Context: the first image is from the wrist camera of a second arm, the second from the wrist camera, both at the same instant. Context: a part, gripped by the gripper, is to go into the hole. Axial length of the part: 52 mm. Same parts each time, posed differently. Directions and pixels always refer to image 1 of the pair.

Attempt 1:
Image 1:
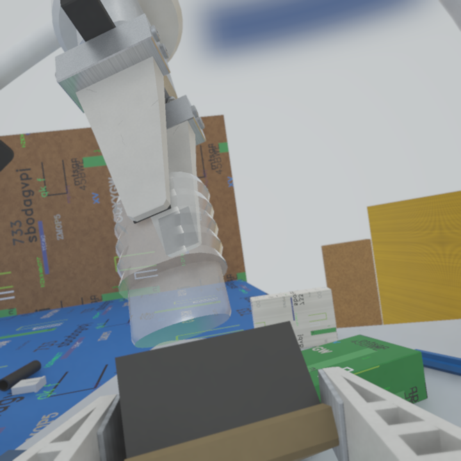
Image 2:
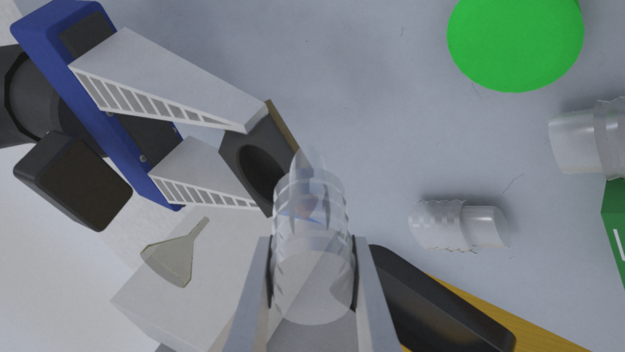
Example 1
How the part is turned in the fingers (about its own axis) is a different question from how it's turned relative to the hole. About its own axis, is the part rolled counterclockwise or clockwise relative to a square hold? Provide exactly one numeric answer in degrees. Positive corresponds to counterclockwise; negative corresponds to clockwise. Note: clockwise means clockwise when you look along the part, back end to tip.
0

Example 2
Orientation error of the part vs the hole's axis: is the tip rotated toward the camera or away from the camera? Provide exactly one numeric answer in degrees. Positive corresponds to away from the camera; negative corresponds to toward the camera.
-2

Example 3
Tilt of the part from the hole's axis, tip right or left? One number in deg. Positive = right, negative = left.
-3
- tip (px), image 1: [181, 331]
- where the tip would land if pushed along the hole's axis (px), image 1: [192, 379]

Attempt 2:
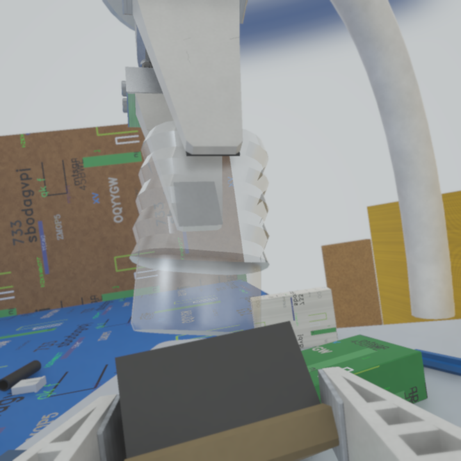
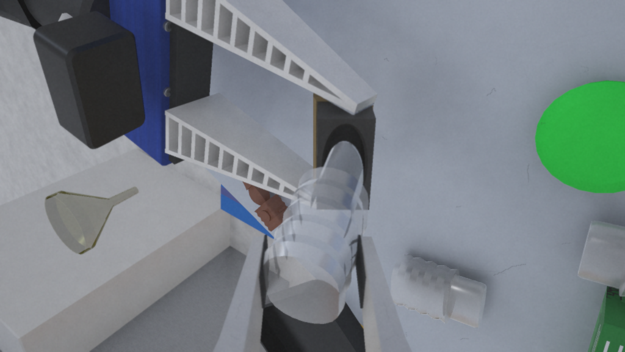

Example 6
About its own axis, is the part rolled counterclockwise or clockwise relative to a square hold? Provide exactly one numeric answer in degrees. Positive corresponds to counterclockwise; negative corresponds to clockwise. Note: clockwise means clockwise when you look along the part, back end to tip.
2

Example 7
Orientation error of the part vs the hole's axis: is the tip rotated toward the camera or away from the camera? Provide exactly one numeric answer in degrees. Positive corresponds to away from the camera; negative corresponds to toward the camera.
15

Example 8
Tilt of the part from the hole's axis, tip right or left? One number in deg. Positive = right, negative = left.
-16
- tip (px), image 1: [197, 332]
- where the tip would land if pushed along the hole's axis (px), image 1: [202, 354]
